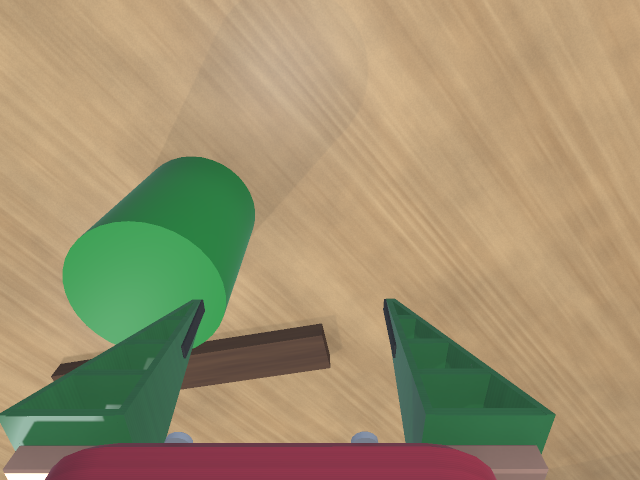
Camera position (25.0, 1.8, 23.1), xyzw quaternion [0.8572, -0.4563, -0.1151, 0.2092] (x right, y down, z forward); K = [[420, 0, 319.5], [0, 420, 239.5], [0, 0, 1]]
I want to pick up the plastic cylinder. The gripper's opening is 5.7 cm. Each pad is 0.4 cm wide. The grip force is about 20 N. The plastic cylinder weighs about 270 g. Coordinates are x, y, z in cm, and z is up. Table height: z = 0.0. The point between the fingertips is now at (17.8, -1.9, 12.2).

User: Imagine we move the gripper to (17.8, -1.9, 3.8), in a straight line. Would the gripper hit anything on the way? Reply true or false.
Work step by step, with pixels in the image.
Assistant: Path of the gripper's tip: (293, 304) to (304, 202)
Height above the table: 12.2 cm to 3.8 cm
After 4.6 cm, a finger hits the plastic cylinder at (209, 259).
Answer: true
